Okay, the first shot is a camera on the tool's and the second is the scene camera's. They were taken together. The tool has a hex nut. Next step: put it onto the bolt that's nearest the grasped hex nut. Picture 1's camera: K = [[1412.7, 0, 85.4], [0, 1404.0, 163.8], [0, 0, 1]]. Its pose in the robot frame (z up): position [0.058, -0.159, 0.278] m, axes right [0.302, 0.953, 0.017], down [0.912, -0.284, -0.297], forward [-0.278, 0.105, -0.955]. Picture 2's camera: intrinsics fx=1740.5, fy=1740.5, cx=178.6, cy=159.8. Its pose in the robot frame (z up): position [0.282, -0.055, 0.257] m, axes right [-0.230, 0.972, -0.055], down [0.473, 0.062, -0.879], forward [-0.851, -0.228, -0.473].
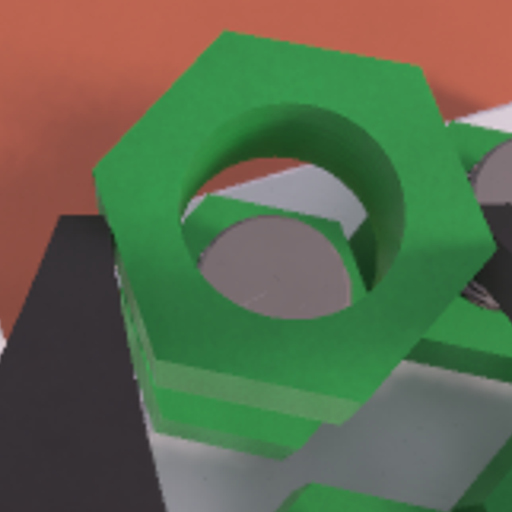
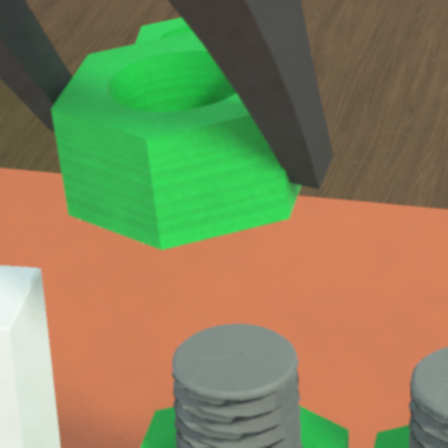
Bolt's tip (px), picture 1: [273, 288]
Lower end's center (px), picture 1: [276, 252]
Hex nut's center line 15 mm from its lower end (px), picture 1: [287, 221]
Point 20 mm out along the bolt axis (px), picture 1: [294, 257]
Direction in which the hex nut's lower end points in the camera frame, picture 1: [0.05, 0.29, 0.95]
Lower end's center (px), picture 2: [192, 187]
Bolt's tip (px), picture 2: [234, 356]
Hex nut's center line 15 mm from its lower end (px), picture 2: [182, 109]
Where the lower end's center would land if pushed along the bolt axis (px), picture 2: [202, 359]
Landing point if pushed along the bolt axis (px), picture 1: [240, 310]
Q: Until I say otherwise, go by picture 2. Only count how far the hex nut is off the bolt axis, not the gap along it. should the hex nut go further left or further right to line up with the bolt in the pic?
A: further right
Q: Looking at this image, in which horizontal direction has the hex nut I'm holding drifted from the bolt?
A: To the left.
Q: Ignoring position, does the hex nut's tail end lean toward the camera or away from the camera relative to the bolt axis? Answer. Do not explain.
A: Away
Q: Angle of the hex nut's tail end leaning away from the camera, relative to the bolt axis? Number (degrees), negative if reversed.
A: +2
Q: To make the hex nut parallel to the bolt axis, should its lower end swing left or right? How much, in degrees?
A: 3° left
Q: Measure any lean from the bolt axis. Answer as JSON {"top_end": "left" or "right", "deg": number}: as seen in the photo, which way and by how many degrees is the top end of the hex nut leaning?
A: {"top_end": "left", "deg": 3}
